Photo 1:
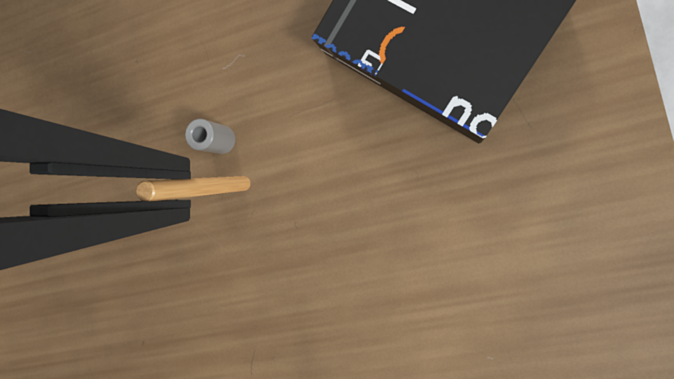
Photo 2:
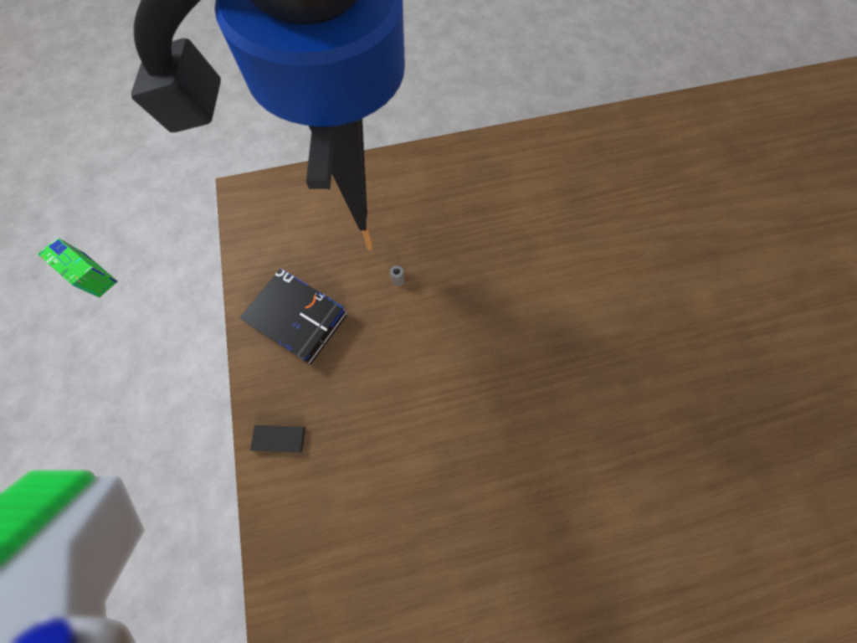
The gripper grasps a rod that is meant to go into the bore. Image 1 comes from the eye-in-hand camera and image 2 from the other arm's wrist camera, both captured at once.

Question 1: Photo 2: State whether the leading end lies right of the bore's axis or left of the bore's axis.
Left
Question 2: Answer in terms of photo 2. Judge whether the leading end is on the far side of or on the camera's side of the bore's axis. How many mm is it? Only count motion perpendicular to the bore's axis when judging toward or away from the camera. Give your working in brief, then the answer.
Photo 2: leading end at (369,248), bore at (396,271)
Photo 1: leading end at (244,183), bore at (198,134)
Let g be the gap along the axis, d the offset away from photo 2's camera, and s the offset to the right in photo 2
s ≈ -19.3 mm
In photo 2 it looks 25.1 mm out along the axis: 0.46 g + 0.89 d + 0.05 s = 25.1
In photo 1 it looks -19.1 mm out along the axis: 0.54 g - 0.37 d + 0.76 s = -19.1
Solving: g = 8.8 mm, d = 24.8 mm
=> 24.8 mm to the far side
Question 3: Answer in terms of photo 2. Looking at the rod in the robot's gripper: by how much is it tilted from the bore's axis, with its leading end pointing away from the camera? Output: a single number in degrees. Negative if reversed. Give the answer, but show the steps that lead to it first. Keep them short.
Leading end at (369,248)
20 mm back along its center line: (366,235)
If it were straight, that would be at (366,236)
The difference has a component of 1.0 px away from the camera
At about 0.98 px/mm, that's 1.0 / 0.98 = 1.0 mm
Its rear end leans asin(1.0 / 20) = 3° that way, so its leading end points towards the camera
=> -3
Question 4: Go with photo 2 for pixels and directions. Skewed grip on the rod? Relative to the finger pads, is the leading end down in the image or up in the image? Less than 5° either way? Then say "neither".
neither
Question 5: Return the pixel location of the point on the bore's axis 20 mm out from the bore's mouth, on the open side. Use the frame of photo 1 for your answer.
(167,127)
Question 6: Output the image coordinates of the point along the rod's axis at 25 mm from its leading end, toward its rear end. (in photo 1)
(208,186)
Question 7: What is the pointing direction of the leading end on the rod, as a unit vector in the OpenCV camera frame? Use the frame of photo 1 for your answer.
[0.24, -0.05, 0.97]
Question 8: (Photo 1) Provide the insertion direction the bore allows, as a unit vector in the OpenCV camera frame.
[0.24, 0.00, 0.97]
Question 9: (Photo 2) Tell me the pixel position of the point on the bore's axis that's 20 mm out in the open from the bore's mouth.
(394,260)
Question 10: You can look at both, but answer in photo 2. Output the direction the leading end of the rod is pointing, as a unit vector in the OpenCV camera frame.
[0.00, 0.37, 0.93]
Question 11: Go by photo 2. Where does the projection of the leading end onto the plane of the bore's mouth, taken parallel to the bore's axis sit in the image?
(371,252)
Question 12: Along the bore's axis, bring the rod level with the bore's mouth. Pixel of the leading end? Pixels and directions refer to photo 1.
(254,183)
